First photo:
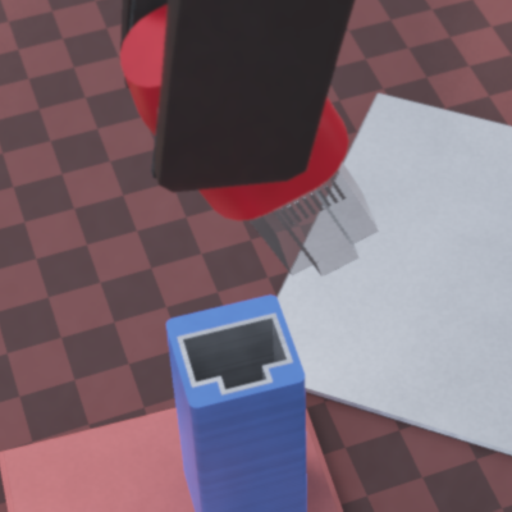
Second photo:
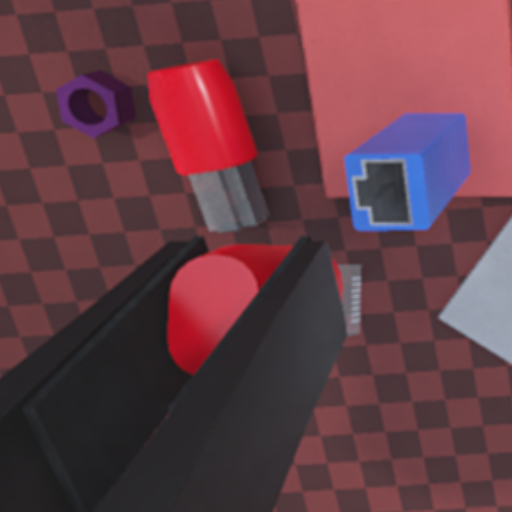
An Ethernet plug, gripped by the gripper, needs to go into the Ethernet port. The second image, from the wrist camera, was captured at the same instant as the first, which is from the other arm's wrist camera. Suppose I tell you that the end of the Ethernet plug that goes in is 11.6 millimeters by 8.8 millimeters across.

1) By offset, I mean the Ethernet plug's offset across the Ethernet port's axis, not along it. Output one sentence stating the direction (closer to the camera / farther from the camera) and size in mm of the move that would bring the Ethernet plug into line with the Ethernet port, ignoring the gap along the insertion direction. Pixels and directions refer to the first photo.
Move it 0.7 mm closer to the camera.

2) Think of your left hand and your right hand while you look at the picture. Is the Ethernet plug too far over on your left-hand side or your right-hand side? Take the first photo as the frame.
It's too far over on the right-hand side.

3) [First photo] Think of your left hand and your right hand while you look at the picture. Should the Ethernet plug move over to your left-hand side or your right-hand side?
It should move over to the left-hand side.

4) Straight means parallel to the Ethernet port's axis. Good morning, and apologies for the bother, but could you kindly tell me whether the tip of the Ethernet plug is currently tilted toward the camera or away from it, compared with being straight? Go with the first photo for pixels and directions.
Away

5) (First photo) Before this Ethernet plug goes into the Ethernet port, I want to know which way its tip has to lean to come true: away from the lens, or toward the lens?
Toward the lens

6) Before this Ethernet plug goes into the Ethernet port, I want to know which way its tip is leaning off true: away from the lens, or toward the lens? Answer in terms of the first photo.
Away from the lens

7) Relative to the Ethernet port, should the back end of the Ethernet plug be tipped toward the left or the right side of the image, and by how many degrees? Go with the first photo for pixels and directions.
Toward the right side, 22 degrees

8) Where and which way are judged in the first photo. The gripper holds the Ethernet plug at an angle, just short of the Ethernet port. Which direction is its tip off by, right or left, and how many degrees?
Right, 22 degrees

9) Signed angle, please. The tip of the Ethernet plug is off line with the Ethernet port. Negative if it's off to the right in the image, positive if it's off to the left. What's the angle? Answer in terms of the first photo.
-22°
